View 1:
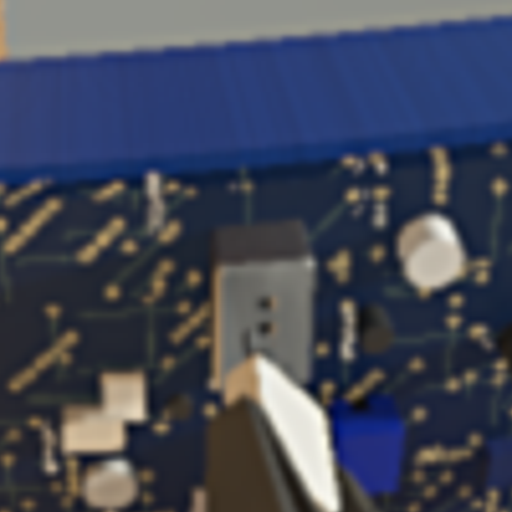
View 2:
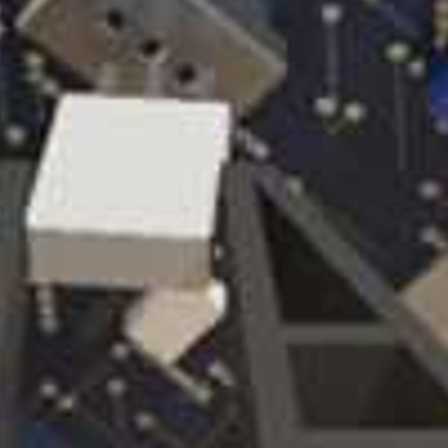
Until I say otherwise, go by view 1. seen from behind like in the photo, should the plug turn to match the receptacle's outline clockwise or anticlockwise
clockwise
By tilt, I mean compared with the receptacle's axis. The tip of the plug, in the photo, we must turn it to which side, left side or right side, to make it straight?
left
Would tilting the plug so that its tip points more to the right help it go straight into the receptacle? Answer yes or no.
no
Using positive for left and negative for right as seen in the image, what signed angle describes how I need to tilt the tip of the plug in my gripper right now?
3°
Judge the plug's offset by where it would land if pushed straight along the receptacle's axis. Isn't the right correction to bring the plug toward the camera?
Yes
